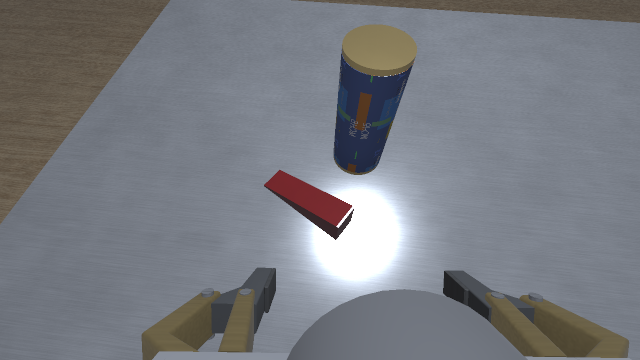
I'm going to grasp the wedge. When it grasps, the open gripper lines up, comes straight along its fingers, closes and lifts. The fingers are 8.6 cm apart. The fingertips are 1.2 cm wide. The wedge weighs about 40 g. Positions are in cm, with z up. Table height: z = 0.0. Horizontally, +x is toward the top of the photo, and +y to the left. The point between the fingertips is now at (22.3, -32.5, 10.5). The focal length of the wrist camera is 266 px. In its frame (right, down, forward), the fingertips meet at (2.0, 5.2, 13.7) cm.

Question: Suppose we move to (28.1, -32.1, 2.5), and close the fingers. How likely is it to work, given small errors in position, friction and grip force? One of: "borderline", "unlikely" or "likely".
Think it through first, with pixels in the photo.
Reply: Open fingertips: (290, 227) and (387, 228)
Their height above the table: 2.5 cm
Way in: clear.
The fingers overlap it by 1.0 cm from their tips.
They meet a corner or a slope.
That's too steep for friction to hold.
Answer: unlikely

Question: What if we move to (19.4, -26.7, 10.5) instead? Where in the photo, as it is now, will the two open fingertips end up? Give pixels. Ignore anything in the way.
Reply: (144, 344) and (331, 347)

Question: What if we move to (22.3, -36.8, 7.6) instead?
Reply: (353, 287) and (494, 289)

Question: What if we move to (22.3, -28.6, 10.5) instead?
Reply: (200, 279) and (367, 281)

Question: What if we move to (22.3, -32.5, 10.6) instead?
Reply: (276, 279) and (444, 281)

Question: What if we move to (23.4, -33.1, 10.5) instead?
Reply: (289, 258) and (450, 261)

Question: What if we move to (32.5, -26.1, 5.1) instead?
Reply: (222, 169) and (319, 170)

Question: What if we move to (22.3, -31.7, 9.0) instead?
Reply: (266, 284) and (419, 286)

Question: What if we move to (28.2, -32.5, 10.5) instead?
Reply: (283, 180) and (421, 181)
